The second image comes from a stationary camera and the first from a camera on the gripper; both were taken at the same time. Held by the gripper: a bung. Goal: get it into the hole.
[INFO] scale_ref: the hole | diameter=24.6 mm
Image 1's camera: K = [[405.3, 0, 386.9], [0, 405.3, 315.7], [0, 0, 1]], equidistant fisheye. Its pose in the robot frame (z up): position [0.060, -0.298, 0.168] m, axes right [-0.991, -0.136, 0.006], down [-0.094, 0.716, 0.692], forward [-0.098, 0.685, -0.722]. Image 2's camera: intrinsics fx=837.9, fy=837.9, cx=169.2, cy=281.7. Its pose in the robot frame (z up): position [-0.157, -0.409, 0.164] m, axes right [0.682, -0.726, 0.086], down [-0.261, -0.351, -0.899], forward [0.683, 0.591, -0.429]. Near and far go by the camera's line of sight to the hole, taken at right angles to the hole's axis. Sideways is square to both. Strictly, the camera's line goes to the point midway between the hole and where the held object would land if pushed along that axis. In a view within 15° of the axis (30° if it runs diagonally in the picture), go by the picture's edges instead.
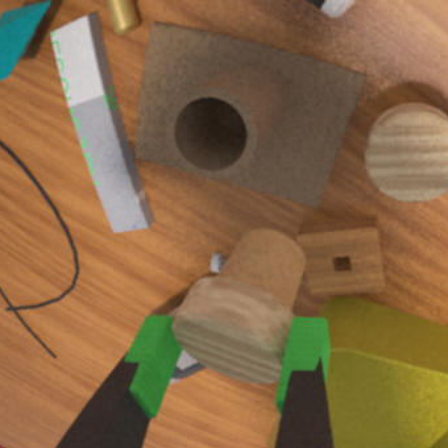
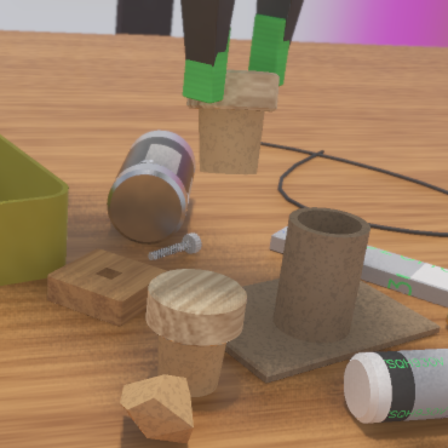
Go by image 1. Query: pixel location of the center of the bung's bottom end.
[272, 254]
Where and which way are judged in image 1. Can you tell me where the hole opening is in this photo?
[209, 134]
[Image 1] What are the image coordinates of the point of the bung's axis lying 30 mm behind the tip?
[236, 333]
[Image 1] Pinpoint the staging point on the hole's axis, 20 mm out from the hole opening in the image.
[183, 159]
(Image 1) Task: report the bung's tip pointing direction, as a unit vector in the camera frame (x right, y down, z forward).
[0.18, -0.80, 0.57]
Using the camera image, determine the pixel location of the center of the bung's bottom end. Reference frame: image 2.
[228, 172]
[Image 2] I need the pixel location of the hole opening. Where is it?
[329, 221]
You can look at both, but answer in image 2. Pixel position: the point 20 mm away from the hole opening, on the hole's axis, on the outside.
[338, 171]
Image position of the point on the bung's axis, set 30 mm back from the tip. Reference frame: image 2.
[232, 91]
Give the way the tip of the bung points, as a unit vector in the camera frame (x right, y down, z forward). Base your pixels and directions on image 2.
[-0.04, 0.98, 0.19]
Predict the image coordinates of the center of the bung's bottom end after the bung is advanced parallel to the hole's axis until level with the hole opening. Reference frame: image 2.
[223, 207]
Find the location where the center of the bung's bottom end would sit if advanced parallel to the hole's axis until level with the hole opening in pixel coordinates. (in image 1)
[281, 230]
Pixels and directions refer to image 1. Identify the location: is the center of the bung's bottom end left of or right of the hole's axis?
Right
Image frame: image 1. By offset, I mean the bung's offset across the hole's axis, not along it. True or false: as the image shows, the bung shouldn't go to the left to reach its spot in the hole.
False
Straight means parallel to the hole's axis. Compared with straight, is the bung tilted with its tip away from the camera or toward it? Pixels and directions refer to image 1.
It's tilted with its tip toward the camera.
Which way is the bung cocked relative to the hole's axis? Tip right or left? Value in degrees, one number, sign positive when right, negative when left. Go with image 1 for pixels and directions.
1
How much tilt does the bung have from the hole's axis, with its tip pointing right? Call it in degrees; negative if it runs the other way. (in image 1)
1
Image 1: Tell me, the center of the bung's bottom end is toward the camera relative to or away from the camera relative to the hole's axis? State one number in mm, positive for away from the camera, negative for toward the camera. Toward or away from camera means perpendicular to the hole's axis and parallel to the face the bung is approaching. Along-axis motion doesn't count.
15.7
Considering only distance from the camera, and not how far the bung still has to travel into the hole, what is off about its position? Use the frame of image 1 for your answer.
It is too far from the camera
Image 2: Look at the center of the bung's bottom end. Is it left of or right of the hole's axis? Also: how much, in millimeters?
Left, 40.6 mm
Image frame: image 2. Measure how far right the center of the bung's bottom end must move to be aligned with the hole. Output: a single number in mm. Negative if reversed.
40.6
